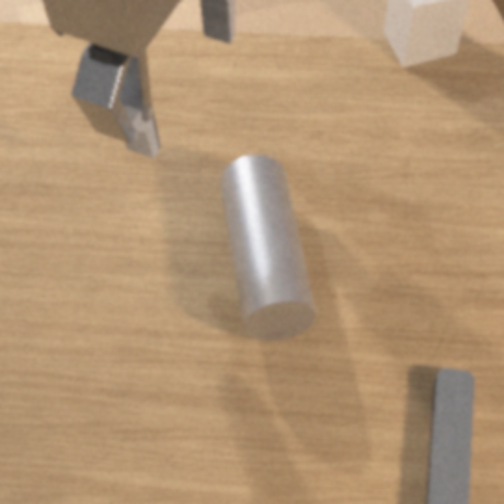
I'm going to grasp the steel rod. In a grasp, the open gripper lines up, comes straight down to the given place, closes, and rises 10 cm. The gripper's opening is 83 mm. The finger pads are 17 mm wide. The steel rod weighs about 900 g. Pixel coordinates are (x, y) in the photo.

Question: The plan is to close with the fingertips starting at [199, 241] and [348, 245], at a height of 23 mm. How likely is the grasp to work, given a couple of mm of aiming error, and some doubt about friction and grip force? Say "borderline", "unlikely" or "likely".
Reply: borderline
